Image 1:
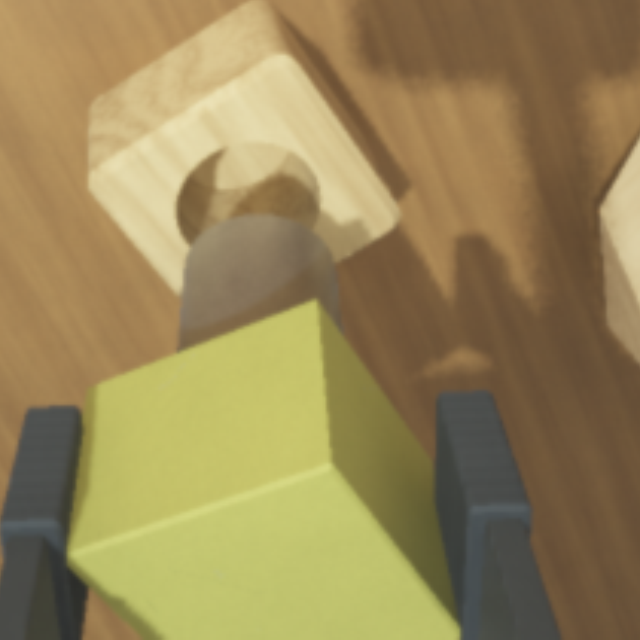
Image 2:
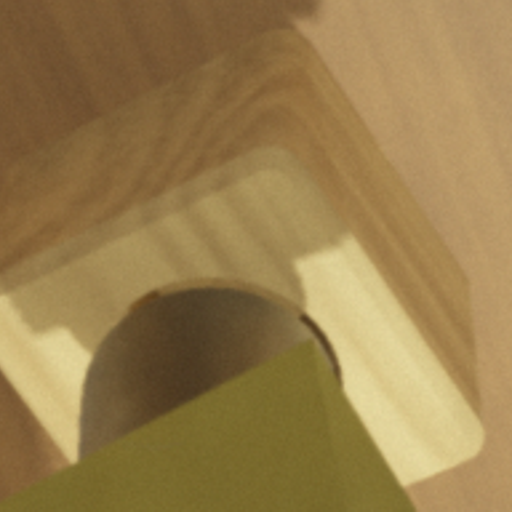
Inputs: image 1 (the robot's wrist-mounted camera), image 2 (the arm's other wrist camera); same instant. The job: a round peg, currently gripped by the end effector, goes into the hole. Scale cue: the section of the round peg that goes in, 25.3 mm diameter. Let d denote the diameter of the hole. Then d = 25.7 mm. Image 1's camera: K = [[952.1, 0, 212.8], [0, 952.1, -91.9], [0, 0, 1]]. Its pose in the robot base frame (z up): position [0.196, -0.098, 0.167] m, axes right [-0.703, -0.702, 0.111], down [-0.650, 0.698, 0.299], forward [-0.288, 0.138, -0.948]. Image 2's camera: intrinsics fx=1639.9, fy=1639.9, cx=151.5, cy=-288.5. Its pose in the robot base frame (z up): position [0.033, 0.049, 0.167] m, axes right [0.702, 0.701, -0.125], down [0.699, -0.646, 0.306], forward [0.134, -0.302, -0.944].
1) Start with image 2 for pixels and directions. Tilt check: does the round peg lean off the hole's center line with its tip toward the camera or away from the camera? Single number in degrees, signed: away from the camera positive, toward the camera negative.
8.2

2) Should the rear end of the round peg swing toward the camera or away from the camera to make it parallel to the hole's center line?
away

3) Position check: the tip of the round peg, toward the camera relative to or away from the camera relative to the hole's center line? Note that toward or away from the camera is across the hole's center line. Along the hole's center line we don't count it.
toward

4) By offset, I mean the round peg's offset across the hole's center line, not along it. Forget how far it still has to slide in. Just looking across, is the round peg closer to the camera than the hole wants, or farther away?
closer

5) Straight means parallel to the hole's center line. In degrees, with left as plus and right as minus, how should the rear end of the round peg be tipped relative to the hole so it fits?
+7.3°
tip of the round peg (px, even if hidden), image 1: (259,266)
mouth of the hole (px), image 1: (248,206)
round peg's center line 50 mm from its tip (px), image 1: (265,584)
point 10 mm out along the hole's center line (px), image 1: (257,242)
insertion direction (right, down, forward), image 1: [-0.11, -0.30, 0.95]
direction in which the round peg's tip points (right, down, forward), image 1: [0.03, -0.42, 0.91]
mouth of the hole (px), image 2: (220,381)
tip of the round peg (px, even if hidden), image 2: (208,396)
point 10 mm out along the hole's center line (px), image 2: (211,451)
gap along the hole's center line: 9 mm
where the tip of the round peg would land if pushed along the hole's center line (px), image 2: (216,336)
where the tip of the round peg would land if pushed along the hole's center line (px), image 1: (251,233)
